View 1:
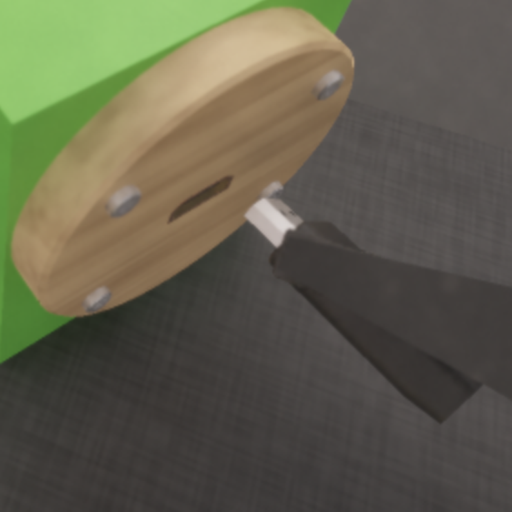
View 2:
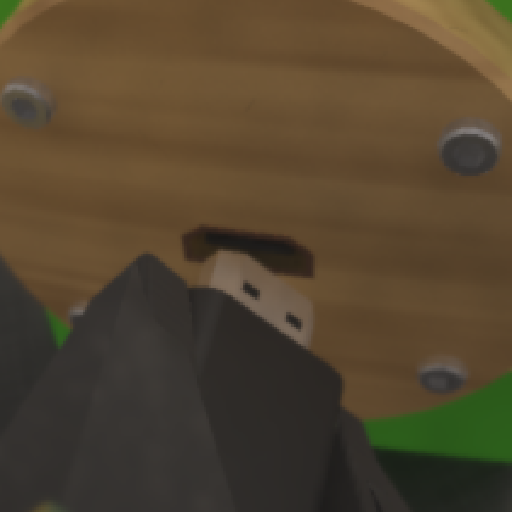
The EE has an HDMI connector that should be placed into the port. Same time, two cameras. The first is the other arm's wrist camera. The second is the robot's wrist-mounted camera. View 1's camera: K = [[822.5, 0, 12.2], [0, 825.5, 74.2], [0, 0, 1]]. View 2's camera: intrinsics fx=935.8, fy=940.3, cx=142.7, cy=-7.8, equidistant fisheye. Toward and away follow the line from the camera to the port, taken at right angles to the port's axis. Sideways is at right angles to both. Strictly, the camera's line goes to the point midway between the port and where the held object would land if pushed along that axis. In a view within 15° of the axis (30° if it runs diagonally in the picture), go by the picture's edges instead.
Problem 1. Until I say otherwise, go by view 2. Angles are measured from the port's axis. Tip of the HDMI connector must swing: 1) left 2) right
2
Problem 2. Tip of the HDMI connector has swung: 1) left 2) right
1
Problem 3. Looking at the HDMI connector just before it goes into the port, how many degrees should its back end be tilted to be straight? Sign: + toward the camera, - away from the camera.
-3°
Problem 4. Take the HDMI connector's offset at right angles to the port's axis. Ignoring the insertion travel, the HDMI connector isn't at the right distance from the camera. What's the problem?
It's too close to the camera.
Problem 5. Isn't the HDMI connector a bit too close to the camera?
Yes
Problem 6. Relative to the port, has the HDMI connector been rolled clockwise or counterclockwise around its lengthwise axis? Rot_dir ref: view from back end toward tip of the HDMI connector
clockwise
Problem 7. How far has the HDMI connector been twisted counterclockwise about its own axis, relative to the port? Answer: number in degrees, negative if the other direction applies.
-44
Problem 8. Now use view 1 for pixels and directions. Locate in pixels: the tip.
[263, 206]
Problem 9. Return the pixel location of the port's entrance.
[201, 197]
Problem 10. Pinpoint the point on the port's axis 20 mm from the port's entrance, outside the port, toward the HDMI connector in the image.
[269, 275]
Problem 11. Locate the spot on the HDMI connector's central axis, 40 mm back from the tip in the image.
[440, 373]
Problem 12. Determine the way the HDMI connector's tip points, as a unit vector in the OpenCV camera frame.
[-0.58, -0.62, 0.53]
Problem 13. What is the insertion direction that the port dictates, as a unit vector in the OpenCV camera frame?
[-0.53, -0.67, 0.52]
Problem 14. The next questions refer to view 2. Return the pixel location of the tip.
[266, 285]
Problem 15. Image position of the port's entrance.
[246, 250]
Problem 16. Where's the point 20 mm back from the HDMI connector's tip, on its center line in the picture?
[226, 436]
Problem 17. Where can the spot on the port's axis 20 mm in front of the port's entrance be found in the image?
[199, 382]
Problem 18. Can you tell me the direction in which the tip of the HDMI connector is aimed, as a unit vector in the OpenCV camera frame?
[0.28, -0.50, 0.82]
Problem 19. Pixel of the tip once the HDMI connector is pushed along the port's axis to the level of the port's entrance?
[286, 219]
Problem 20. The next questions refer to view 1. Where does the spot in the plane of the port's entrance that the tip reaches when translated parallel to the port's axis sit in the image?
[228, 168]
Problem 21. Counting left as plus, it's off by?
-7.9 mm
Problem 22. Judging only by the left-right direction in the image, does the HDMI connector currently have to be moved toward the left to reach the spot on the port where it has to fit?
Yes
